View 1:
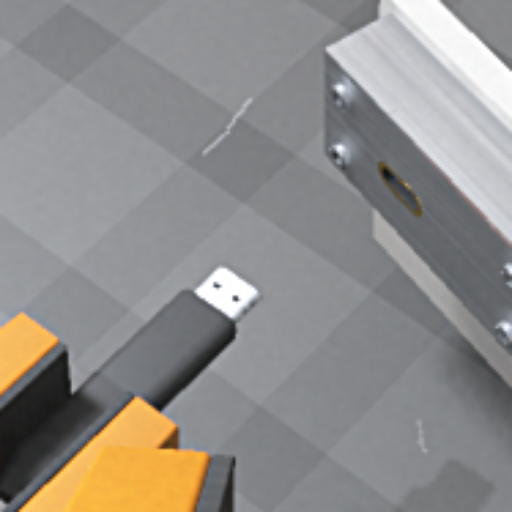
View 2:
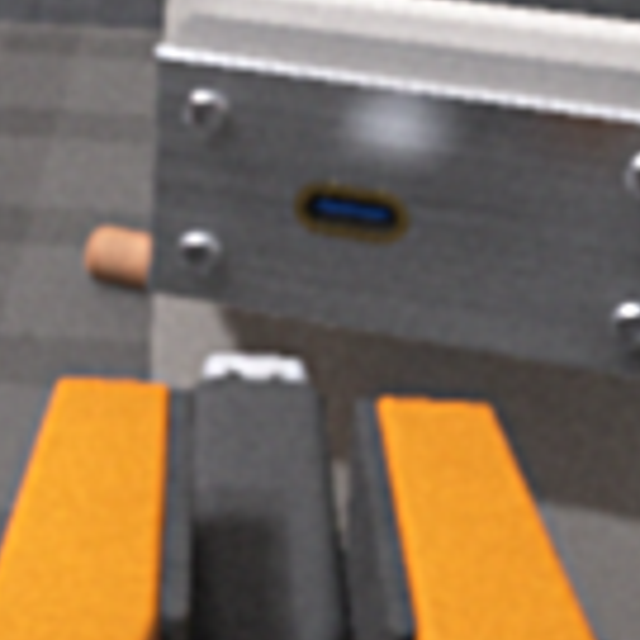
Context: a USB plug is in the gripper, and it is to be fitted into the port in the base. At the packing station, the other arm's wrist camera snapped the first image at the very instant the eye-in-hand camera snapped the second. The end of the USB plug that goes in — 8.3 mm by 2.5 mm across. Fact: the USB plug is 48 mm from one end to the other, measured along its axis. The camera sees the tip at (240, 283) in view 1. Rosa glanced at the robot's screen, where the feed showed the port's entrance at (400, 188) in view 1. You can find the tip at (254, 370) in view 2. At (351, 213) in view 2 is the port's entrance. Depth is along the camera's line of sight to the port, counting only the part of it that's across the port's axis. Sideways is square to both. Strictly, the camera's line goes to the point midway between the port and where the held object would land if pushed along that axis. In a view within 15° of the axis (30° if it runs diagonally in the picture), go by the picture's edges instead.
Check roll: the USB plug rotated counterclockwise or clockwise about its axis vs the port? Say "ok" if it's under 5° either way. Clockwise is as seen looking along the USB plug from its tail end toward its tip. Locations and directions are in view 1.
ok
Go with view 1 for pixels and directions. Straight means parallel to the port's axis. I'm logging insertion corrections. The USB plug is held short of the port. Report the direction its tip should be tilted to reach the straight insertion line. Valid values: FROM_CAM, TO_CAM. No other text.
TO_CAM
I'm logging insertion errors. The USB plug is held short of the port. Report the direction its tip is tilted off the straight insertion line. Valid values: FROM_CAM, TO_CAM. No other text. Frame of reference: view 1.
FROM_CAM
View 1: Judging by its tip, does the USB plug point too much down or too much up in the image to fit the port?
up
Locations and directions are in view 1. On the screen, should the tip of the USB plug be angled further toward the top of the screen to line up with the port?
No
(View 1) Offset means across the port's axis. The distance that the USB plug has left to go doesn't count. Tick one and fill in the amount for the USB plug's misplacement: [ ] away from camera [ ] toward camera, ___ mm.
Away from camera, 4 mm
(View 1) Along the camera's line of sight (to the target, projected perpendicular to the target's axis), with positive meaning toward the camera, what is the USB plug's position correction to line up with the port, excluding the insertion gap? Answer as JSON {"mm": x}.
{"mm": 4}
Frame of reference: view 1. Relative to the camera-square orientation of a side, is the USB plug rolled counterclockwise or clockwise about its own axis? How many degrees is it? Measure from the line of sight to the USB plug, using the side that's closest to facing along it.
25° counterclockwise
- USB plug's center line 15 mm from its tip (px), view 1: (174, 347)
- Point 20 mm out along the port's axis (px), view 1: (293, 252)
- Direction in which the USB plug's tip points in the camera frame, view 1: [0.62, -0.56, 0.55]
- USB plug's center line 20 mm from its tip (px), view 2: (259, 484)
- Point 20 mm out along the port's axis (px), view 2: (303, 297)
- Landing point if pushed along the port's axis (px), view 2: (327, 243)
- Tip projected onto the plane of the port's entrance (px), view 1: (391, 193)
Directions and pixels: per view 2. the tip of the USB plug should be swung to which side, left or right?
right
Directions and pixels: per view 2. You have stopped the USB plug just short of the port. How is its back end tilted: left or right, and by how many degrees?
Right, 13°
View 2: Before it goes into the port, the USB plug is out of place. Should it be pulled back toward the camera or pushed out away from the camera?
Pulled back
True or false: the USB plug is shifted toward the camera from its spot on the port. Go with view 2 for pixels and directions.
False
